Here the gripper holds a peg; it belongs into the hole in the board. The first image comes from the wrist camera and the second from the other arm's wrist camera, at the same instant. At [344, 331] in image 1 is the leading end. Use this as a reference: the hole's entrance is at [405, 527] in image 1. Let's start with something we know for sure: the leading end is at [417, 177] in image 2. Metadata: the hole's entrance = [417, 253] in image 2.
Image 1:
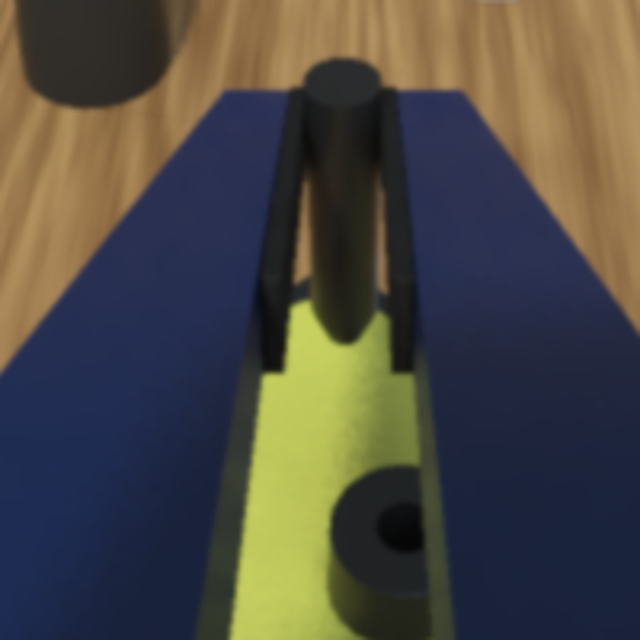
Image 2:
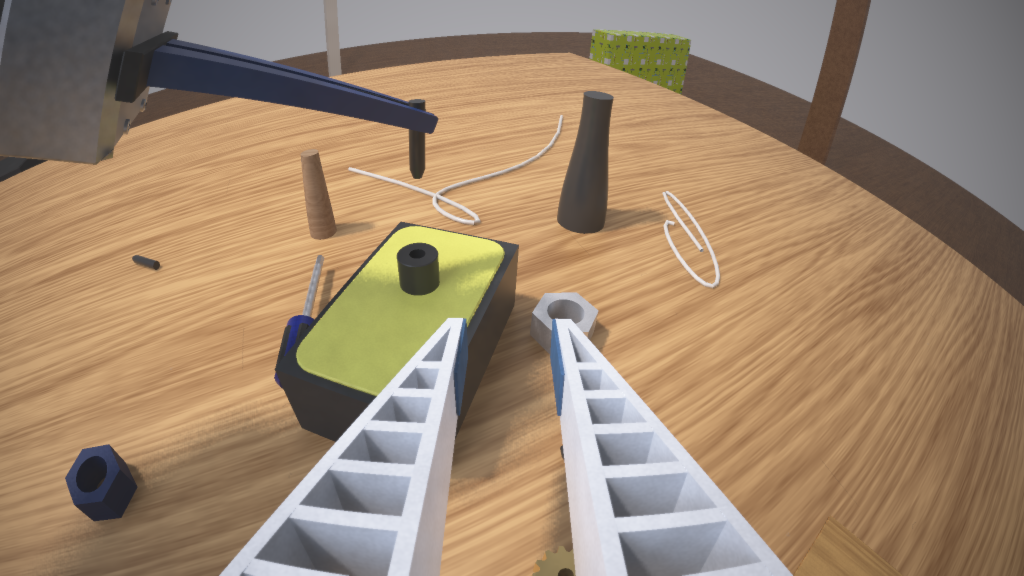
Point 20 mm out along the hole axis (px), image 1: [418, 444]
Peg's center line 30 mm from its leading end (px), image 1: [342, 117]
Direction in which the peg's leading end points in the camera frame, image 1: [0.00, 0.78, 0.63]
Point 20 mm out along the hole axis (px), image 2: [414, 216]
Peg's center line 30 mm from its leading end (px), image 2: [416, 110]
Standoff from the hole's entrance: 34 mm
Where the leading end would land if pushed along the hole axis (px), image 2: [421, 241]
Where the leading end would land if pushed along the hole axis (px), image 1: [337, 487]
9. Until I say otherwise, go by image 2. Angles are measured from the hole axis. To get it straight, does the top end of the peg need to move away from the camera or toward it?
Toward
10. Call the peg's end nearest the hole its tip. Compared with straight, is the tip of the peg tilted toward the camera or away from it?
The tip is tilted 3° toward the camera.
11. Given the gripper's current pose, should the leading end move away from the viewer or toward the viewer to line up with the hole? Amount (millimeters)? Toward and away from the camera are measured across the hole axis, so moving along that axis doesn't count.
Toward, 10 mm
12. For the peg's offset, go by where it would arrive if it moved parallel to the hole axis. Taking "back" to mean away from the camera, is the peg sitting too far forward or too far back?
too far back
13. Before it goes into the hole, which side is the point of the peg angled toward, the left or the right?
It's angled toward the left.
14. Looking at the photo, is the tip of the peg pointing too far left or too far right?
It's pointing too far left.
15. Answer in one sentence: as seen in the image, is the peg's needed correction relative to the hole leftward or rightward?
Its needed correction is leftward.
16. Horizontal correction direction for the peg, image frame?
left
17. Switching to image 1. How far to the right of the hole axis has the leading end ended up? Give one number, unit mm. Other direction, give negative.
-9
